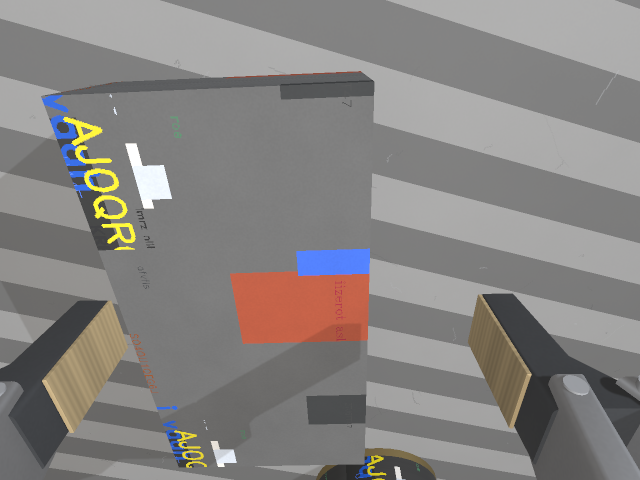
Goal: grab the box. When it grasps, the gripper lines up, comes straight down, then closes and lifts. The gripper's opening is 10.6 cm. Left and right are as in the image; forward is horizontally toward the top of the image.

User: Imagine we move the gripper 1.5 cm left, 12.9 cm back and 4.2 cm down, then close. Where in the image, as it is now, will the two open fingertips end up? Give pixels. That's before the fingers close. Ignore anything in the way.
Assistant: (187, 450) and (374, 448)

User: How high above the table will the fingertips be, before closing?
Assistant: 2.1 cm

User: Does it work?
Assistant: No.

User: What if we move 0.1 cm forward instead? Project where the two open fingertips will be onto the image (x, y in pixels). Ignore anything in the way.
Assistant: (118, 321) and (471, 315)

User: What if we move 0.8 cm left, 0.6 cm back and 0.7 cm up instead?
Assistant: (88, 355) and (450, 350)

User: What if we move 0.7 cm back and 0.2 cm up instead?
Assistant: (123, 348) and (470, 342)

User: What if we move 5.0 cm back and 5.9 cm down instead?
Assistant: (201, 323) and (411, 320)
